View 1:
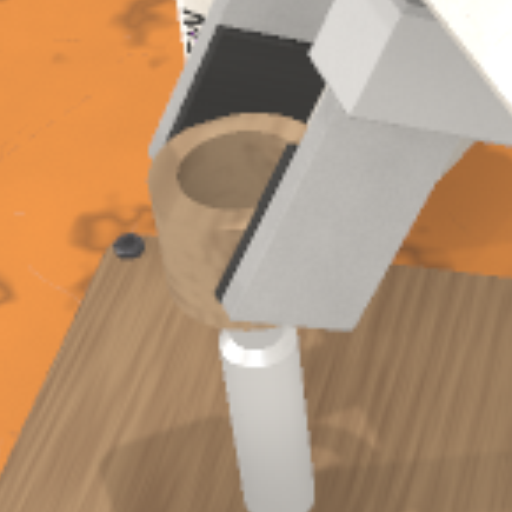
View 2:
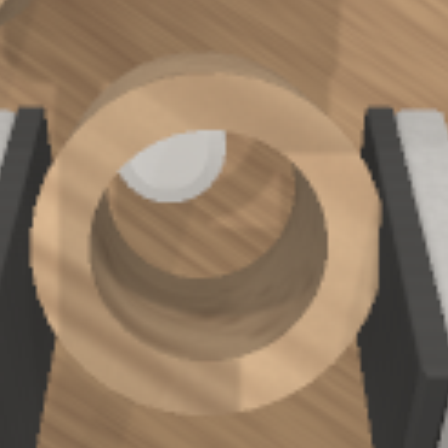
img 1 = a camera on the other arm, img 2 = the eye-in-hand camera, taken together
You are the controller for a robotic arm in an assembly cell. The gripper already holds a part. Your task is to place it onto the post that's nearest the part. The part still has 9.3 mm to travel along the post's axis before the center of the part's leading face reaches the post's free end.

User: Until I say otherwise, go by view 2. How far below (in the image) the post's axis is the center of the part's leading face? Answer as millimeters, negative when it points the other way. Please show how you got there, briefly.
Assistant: Leading end at [201, 187], post at [168, 151]
Gap along the axis ≈ 9.3 mm
Pushed straight on, it lands at [203, 169]
Its miss has a component of 17.7 px toward the bottom of the picture
Scale that way ≈ 8.56 px/mm
Offset = 17.7 / 8.56 = 2.1 mm
Answer: +2.1
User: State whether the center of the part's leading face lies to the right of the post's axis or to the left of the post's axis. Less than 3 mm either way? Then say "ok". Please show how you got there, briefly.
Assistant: Leading end at [201, 187], post at [168, 151]
Gap along the axis ≈ 9.3 mm
Pushed straight on, it lands at [203, 169]
Its miss has a component of 35.0 px to the right
Scale that way ≈ 8.76 px/mm
Offset = 35.0 / 8.76 = 4.0 mm
Answer: right
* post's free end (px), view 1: [256, 330]
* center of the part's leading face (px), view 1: [255, 270]
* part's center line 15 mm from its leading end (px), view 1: [244, 199]
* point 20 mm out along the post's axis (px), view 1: [244, 242]
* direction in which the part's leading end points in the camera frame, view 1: [0.12, 0.73, 0.67]
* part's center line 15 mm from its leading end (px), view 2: [206, 227]
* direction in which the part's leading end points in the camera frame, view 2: [-0.05, -0.10, 0.99]
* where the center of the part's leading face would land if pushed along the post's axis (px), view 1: [260, 310]
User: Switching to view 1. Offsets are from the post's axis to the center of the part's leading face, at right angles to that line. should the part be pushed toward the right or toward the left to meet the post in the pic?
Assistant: toward the left
